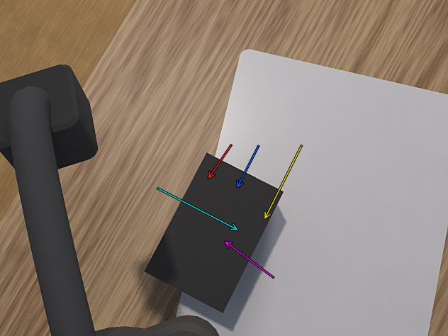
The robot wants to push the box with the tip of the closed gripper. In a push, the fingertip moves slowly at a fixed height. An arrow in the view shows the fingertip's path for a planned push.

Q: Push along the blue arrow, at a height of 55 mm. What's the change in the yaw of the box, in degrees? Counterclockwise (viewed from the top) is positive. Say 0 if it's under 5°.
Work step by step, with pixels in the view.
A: The push goes from (258, 146) to (237, 186).
In the view, it goes mostly down.
The center of mass is at (215, 232).
The push's line passes through the center of mass.
Pushing down, through the center of mass, slides it with almost no turn.
Answer: 0
